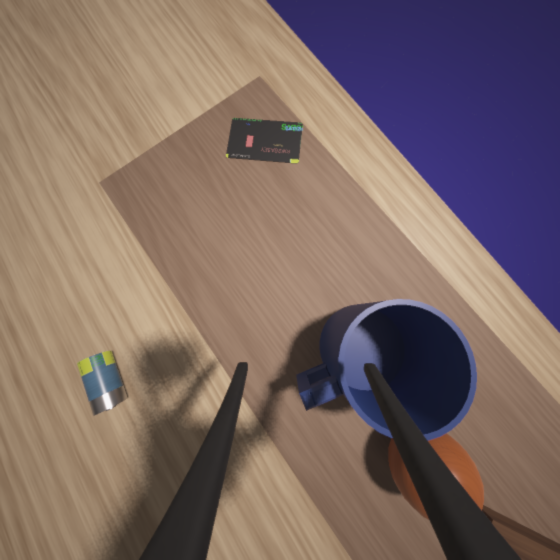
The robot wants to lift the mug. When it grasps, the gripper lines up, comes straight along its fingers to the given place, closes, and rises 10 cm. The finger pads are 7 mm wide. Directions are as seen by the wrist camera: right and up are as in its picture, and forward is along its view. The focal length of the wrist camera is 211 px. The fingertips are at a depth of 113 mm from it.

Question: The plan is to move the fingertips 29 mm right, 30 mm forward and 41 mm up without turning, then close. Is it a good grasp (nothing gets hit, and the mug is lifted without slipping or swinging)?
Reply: No.

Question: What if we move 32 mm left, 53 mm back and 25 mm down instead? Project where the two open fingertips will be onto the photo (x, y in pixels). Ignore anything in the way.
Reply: (107, 527) and (323, 534)

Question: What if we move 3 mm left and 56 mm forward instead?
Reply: (254, 337) and (332, 338)

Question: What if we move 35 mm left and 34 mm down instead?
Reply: (182, 428) and (297, 430)

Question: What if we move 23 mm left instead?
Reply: (205, 365) and (320, 366)
